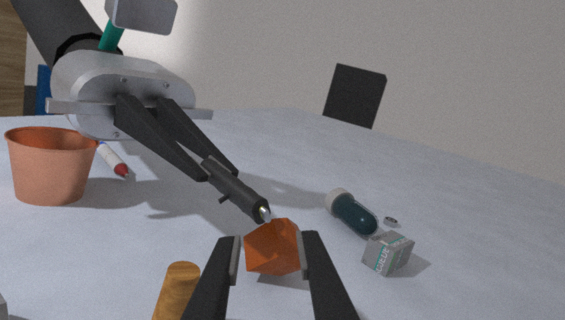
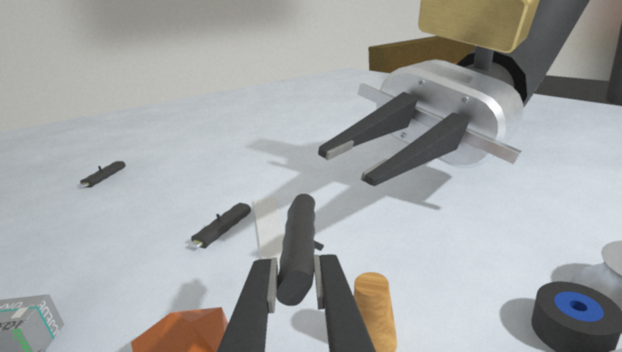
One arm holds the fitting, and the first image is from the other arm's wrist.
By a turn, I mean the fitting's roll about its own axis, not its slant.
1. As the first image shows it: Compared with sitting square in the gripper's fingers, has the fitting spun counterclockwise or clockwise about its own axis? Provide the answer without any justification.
counterclockwise
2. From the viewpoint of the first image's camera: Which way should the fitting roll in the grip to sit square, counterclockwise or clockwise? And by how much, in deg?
clockwise, 31.4°
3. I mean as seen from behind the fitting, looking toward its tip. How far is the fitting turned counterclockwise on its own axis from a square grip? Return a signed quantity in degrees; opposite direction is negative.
-31.4
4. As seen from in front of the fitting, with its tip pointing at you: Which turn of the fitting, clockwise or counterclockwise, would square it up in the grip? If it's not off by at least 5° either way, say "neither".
clockwise
